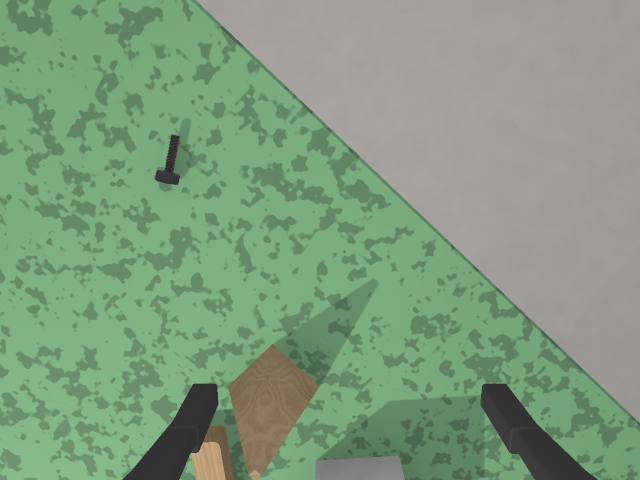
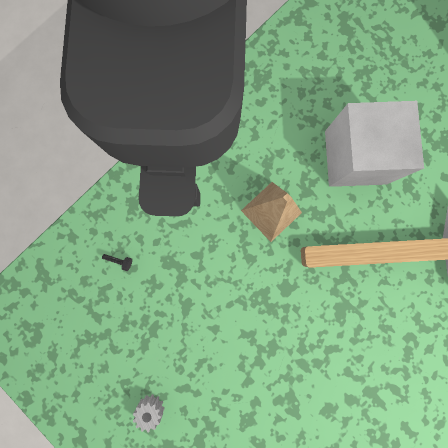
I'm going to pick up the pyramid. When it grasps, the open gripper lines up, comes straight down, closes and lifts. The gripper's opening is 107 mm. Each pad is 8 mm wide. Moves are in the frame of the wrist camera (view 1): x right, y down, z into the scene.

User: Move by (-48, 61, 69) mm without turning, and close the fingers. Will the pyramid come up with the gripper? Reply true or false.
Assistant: true

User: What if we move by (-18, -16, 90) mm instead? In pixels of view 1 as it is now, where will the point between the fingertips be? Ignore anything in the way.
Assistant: (310, 316)

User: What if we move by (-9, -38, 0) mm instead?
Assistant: (326, 301)

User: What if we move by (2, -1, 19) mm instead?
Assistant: (350, 376)

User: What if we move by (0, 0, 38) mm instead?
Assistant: (343, 366)

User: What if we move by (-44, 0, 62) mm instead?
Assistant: (262, 353)

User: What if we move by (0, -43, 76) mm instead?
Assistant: (340, 273)
